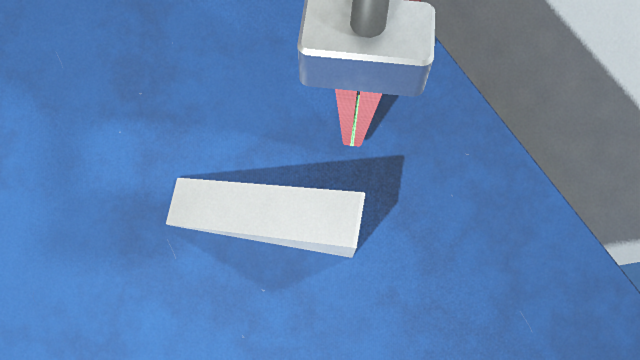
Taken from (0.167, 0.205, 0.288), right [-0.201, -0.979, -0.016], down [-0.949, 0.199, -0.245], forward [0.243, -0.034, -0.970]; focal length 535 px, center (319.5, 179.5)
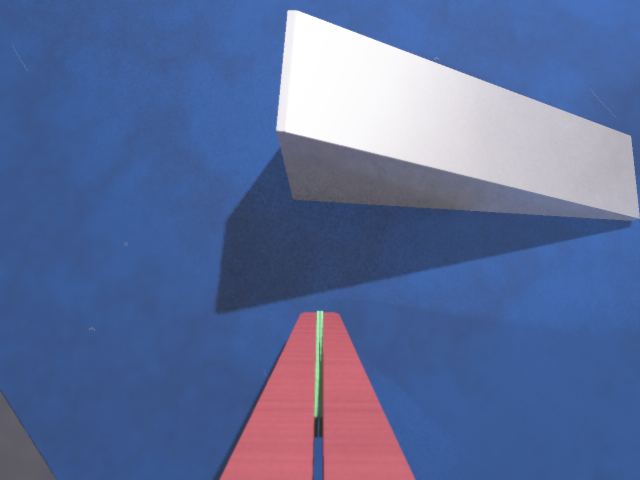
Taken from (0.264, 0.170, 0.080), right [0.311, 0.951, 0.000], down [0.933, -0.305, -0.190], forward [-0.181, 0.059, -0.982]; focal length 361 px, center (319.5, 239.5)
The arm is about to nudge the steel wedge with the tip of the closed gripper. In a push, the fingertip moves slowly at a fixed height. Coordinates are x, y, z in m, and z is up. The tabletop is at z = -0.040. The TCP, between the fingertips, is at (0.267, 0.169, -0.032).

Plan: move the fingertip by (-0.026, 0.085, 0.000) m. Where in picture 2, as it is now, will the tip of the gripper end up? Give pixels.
(540, 159)

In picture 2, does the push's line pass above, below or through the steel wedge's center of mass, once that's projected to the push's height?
Below it

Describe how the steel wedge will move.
It slides, and turns counterclockwise by about 15° (seen from above).

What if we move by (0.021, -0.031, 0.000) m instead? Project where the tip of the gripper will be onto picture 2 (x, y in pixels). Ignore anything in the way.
(240, 424)

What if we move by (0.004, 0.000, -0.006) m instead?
(323, 330)
